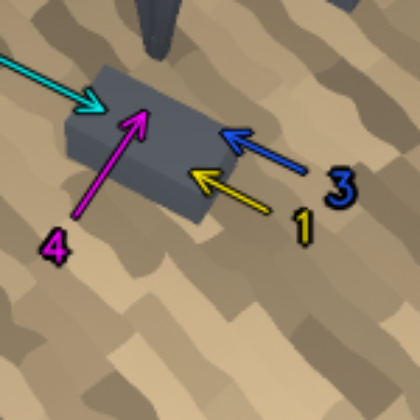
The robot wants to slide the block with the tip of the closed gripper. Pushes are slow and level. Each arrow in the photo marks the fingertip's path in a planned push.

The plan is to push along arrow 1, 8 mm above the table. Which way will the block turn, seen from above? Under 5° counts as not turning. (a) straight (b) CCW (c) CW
a
